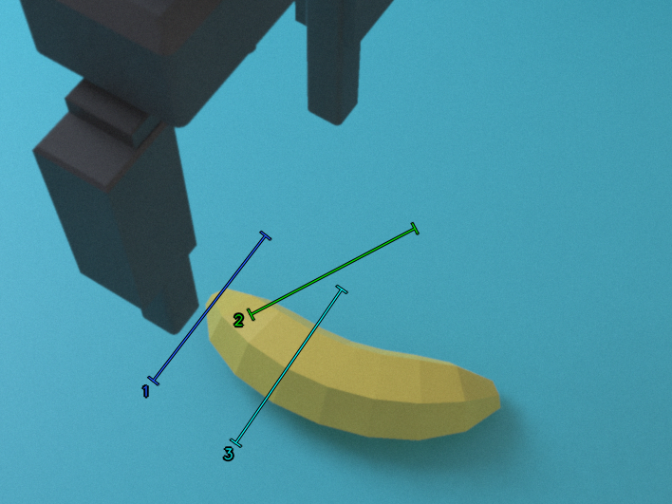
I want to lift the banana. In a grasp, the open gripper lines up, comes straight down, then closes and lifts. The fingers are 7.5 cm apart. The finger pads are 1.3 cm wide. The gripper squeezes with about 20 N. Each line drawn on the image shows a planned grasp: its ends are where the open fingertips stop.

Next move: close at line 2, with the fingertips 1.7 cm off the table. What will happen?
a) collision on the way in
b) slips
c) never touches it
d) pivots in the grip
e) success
a
